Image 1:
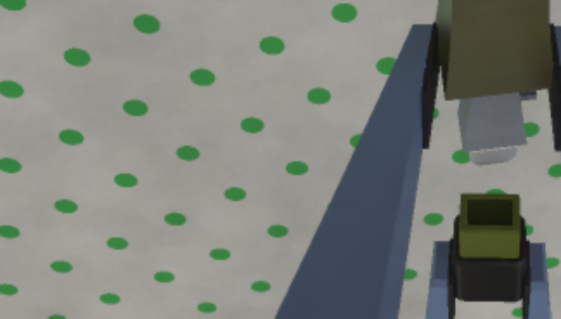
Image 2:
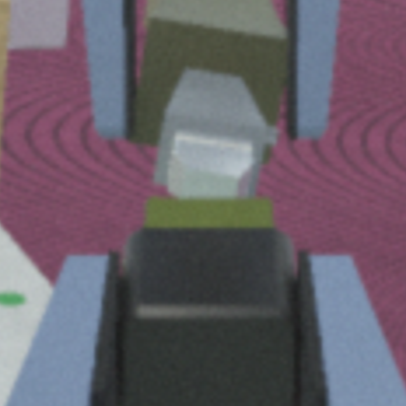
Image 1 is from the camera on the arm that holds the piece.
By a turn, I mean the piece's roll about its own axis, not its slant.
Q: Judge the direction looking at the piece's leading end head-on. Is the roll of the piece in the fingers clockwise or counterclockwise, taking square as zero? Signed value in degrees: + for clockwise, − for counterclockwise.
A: 10
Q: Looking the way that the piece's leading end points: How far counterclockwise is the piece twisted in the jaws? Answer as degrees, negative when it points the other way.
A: 10
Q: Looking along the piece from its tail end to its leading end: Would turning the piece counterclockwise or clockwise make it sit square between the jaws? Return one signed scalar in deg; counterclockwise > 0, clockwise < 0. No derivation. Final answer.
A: -10
